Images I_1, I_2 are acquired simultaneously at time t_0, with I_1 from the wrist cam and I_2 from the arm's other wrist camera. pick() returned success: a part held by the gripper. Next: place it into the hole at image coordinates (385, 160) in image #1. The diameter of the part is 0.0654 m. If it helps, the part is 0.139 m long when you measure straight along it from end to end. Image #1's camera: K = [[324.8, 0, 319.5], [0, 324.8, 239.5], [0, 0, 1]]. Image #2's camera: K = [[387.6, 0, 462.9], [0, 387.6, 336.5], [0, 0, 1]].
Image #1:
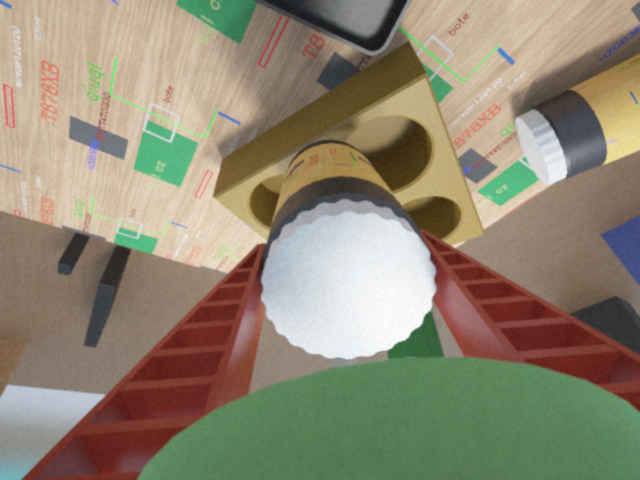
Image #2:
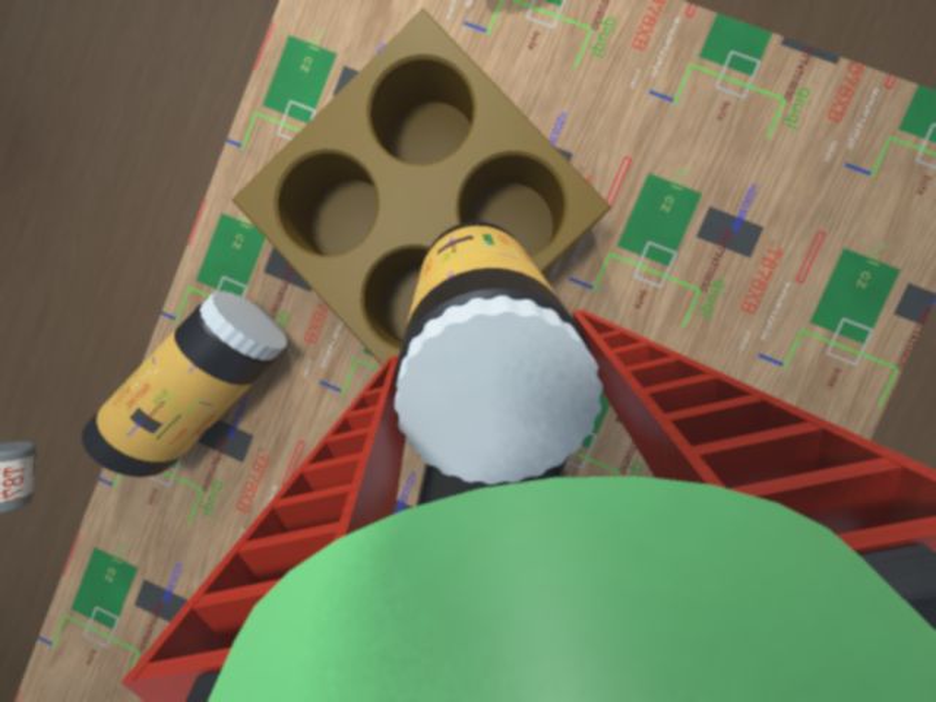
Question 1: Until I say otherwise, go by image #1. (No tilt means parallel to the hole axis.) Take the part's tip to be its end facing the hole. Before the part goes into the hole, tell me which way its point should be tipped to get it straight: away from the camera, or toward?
Toward
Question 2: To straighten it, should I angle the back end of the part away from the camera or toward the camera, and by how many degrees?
Away from the camera, 25 degrees
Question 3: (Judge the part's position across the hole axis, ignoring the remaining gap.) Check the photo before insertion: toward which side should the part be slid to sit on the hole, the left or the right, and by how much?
The right, 44.5 mm
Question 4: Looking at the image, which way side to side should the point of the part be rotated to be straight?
Right
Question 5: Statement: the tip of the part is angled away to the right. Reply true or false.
false
